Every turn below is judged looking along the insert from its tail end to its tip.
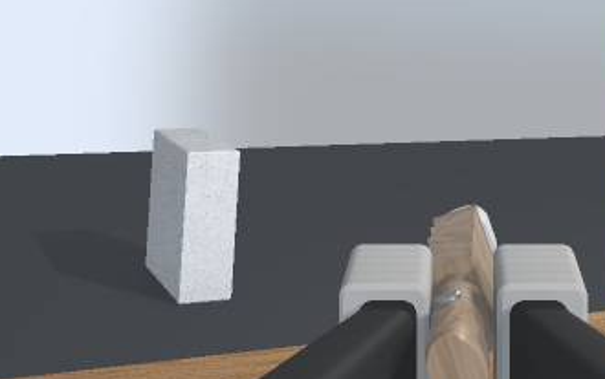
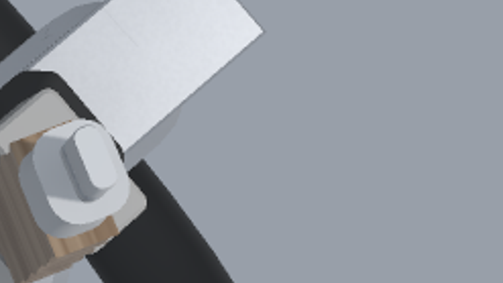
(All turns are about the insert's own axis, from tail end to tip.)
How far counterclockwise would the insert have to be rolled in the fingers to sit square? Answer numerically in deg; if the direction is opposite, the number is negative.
-19
